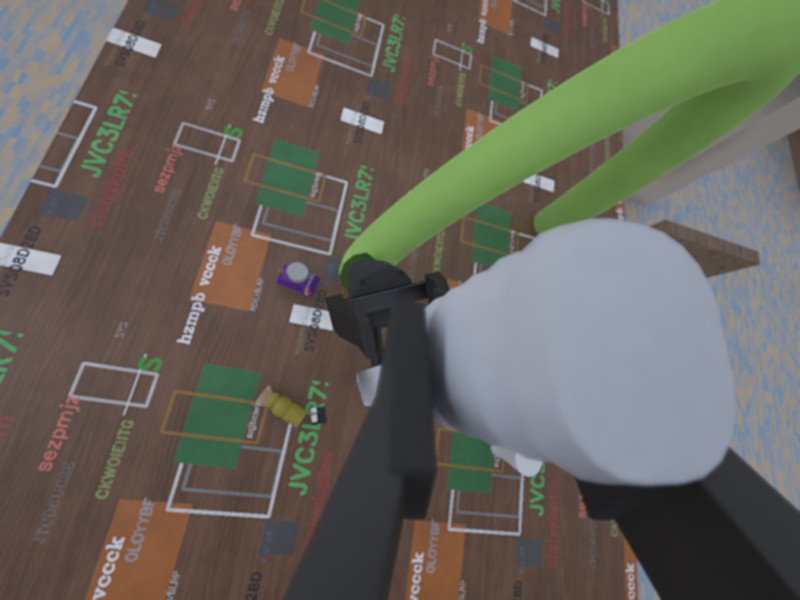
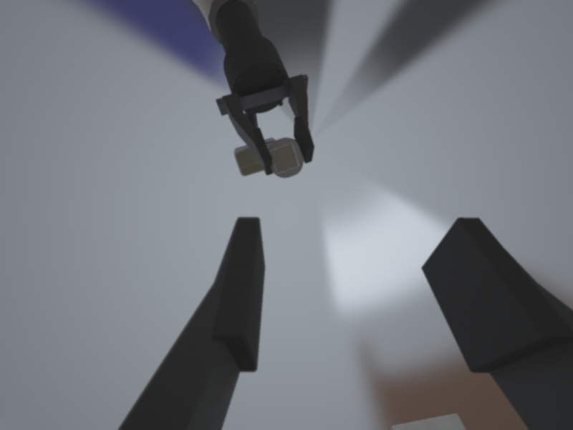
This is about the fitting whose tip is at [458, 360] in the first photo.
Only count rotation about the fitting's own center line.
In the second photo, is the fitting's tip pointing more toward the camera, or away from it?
toward
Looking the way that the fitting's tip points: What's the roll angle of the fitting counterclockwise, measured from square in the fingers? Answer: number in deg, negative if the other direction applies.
-2
